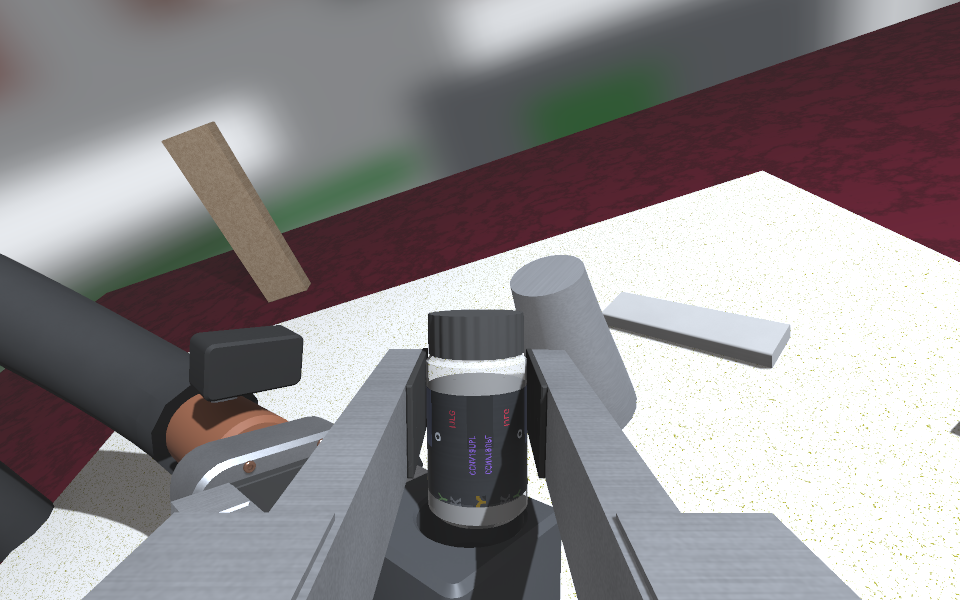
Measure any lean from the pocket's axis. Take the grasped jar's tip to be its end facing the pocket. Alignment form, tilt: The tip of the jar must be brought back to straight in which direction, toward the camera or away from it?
The tip must be brought back 2° away from the camera.
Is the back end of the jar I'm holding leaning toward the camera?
No.
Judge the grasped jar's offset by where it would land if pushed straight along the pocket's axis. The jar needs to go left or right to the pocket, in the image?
Left
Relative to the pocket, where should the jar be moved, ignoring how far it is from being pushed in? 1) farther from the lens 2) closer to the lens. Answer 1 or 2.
2
